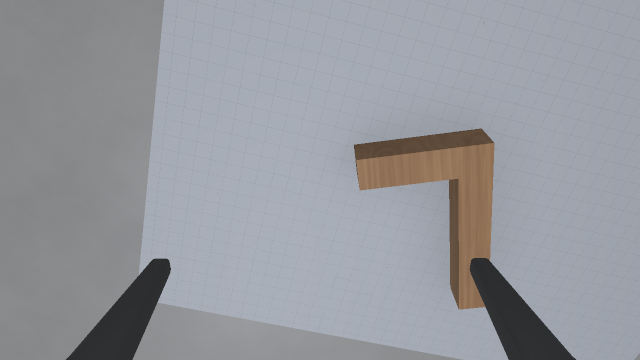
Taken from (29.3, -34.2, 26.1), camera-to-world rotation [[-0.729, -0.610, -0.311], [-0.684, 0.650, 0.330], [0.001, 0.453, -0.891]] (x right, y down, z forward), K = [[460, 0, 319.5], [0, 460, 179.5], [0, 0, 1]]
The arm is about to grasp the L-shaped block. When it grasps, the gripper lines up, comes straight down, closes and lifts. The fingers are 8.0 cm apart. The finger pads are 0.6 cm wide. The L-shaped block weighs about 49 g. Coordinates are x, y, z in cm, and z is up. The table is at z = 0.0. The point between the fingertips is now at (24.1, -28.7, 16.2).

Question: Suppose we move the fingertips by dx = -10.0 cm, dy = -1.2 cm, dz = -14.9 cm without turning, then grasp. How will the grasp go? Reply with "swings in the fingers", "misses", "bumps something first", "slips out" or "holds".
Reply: holds

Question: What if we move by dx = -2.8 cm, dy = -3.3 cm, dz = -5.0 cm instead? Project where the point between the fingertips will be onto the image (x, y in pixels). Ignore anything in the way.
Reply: (440, 169)

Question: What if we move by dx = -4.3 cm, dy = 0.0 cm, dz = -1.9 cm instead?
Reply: (413, 300)

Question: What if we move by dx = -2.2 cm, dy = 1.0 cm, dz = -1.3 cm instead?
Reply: (347, 297)

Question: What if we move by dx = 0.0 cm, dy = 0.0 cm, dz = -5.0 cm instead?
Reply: (320, 180)

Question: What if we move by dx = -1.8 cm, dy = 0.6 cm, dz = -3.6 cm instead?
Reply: (345, 240)

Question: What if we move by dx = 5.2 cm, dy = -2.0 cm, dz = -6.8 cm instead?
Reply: (251, 28)

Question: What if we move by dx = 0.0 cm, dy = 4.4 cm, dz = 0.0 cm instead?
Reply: (218, 352)

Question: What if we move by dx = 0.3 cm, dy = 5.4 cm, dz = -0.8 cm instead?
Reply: (198, 345)
